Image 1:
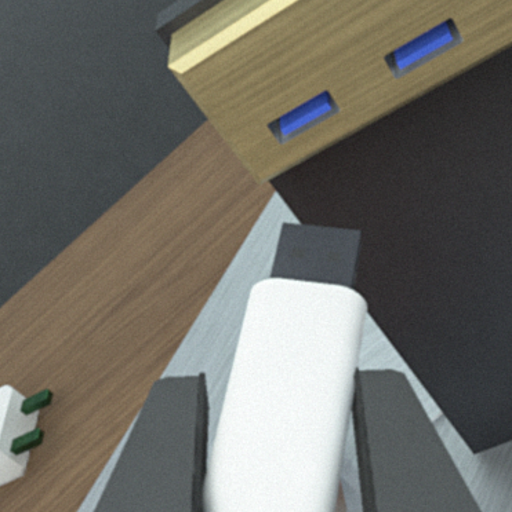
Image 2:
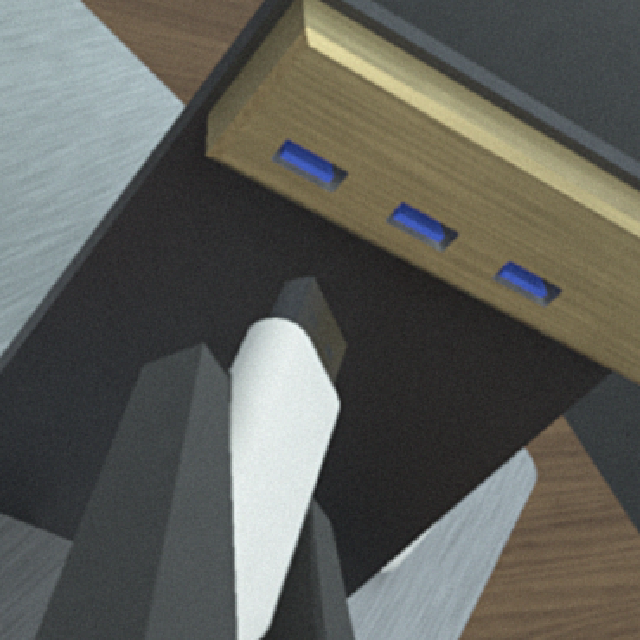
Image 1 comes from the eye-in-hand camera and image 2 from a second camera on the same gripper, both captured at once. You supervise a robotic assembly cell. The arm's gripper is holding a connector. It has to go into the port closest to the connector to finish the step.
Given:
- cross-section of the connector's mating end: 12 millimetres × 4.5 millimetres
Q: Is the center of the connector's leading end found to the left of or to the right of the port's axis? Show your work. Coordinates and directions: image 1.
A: Tip at (321, 235), port at (303, 117)
Gap along the axis ≈ 32.1 mm
Pushed straight in, it lands at (310, 124)
Its miss has a component of 6.5 px to the right
Scale that way ≈ 5.68 px/mm
Offset = 6.5 / 5.68 = 1.1 mm
Answer: Right
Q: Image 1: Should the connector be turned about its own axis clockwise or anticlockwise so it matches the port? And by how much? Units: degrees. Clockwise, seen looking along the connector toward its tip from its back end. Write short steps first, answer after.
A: Across its tip, its midline runs from (282, 230) to (361, 239)
Matched to the port, that would run from (288, 244) to (356, 225)
So it's rolled about 30° clockwise
Answer: Anticlockwise, 30°
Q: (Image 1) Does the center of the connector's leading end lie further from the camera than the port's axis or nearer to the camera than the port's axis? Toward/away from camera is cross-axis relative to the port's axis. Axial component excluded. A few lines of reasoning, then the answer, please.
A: Image 1: tip at (321, 235), port at (303, 117)
Image 2: tip at (316, 313), port at (310, 166)
Let g be the gap along the axis, d the offset away from image 1's camera, and s the offset to the right in image 1
s ≈ 1.1 mm
In image 1 it looks 17.3 mm out along the axis: 0.5 g + 0.87 d - 0.01 s = 17.3
In image 2 it looks -0.9 mm across the axis (right is positive): -0.9 d + 0.43 s = -0.9
Solving: g = 32.0 mm, d = 1.5 mm
Answer: Further
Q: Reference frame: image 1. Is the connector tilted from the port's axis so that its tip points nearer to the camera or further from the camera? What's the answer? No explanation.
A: Nearer
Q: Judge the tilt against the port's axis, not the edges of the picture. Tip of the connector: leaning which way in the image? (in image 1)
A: Right
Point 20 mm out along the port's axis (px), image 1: (309, 182)
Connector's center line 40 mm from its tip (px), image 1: (273, 473)
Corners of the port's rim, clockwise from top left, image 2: (287, 138), (350, 172), (332, 193), (269, 159)
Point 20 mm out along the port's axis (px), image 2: (317, 246)
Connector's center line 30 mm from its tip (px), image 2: (254, 471)
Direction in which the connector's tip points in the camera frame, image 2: [0.30, -0.42, 0.86]
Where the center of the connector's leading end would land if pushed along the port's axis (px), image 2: (305, 175)
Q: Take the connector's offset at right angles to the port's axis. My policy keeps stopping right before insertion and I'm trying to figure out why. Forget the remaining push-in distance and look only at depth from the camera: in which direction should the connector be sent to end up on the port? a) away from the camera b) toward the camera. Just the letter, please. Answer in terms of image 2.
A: b
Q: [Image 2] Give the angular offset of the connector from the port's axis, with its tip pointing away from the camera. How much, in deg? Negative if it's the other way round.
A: 7
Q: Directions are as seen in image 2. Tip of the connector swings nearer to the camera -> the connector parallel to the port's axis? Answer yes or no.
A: Yes
